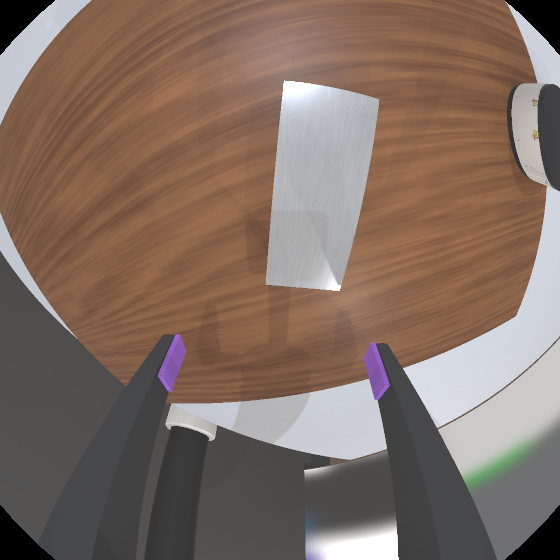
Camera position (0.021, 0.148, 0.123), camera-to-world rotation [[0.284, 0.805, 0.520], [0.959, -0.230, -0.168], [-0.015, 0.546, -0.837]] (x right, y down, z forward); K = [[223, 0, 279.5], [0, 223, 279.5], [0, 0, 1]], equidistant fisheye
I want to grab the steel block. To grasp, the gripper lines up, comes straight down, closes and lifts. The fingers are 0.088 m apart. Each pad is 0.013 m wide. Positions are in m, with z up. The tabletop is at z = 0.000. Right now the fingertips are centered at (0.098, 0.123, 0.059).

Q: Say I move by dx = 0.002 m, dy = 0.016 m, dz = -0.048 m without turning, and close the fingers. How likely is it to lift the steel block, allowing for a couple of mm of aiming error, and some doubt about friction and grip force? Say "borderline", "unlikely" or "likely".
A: unlikely

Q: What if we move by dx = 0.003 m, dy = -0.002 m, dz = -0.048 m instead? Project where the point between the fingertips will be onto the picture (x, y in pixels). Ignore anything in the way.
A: (275, 293)

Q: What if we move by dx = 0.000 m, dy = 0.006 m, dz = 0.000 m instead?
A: (287, 348)
